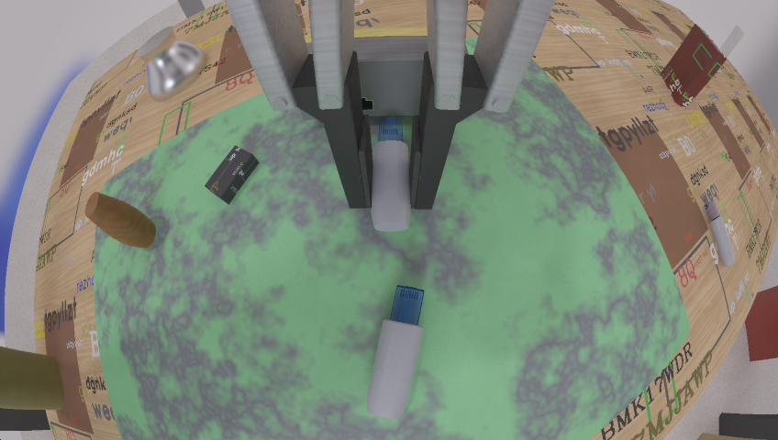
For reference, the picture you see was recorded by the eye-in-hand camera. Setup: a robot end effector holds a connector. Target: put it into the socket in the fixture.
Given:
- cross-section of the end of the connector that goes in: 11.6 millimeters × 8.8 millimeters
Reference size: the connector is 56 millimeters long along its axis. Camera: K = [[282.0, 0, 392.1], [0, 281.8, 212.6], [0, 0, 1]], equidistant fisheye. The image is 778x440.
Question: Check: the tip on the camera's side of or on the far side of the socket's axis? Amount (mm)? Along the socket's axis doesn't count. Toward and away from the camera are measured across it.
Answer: Far side, 1.8 mm
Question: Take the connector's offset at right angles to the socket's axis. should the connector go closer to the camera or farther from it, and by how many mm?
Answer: closer to the camera, 1.8 mm
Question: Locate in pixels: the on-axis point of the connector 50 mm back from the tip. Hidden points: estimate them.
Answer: (391, 214)
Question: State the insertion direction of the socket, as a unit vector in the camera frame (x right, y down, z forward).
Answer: [-0.01, -0.92, 0.38]
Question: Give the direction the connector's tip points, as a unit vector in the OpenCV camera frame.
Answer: [-0.01, -0.92, 0.38]
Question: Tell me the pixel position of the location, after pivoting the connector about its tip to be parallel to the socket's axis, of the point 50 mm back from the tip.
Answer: (390, 214)
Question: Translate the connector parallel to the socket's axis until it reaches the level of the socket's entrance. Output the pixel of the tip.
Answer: (390, 108)
